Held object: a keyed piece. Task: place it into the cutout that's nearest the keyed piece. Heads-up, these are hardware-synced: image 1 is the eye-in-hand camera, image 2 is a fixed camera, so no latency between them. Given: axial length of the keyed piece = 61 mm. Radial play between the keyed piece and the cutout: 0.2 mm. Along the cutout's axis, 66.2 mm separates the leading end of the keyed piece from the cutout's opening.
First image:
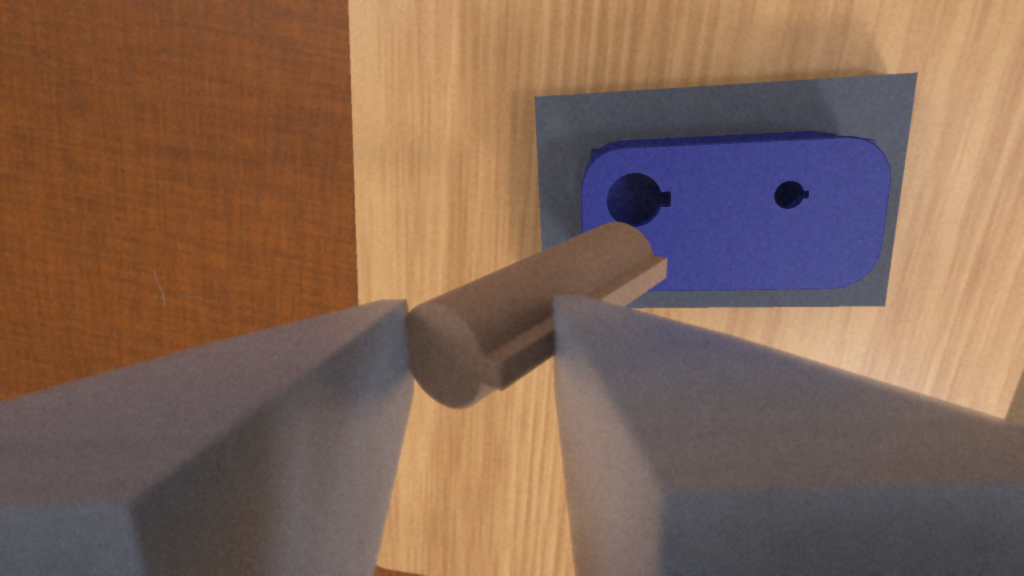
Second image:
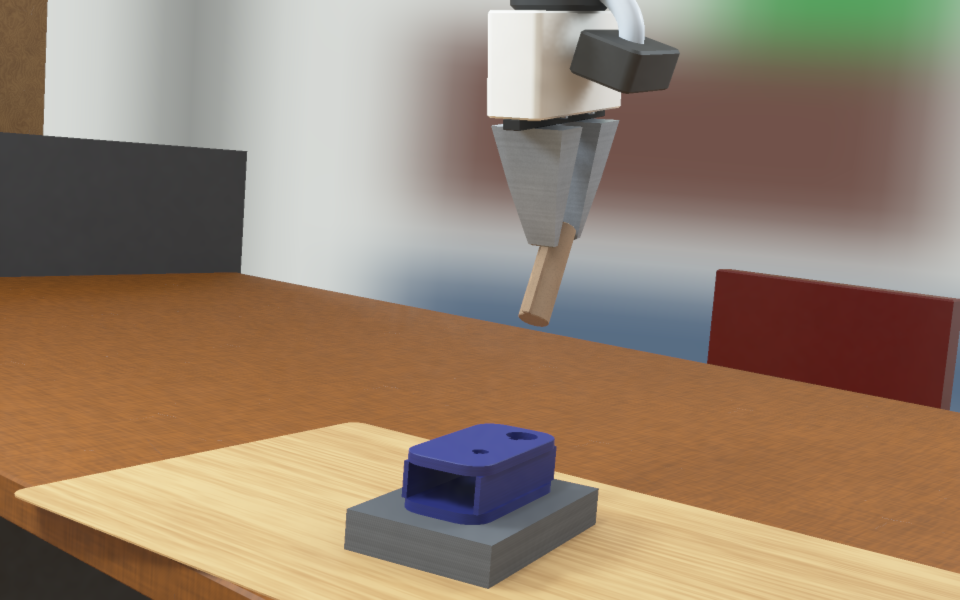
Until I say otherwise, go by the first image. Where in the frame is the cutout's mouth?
(634, 200)

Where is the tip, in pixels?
(619, 259)

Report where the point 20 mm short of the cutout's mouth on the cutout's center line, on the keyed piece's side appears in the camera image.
(637, 211)

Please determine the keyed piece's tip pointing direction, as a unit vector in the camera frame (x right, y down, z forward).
[0.60, -0.29, 0.75]

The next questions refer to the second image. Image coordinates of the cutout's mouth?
(522, 435)

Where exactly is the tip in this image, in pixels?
(533, 320)

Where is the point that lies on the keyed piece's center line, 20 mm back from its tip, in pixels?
(542, 289)

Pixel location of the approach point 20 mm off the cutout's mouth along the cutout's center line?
(524, 401)

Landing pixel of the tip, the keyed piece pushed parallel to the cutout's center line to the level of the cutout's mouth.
(523, 433)

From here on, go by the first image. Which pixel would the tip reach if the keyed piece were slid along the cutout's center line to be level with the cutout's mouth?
(614, 207)

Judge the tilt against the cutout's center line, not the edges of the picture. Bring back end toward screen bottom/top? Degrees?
Toward screen top, 2°

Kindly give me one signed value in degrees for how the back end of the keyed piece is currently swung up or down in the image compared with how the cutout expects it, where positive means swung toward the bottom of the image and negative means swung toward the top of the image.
+2°

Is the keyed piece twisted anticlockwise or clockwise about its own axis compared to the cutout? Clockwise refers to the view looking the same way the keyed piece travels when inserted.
clockwise

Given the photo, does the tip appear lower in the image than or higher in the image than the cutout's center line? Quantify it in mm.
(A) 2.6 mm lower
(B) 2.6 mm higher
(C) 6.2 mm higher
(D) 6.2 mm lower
A

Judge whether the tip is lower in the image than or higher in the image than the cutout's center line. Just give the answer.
lower

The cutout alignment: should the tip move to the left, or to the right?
right

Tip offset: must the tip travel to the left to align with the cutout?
no

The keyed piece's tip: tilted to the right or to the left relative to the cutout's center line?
right

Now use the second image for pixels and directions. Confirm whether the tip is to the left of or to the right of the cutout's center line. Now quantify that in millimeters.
0.9 mm right

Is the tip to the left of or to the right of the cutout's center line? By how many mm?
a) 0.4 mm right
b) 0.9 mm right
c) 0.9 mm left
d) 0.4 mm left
b

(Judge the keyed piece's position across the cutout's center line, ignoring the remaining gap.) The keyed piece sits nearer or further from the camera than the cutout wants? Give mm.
Further, 6.9 mm.

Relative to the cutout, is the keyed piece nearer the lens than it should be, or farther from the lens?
Farther
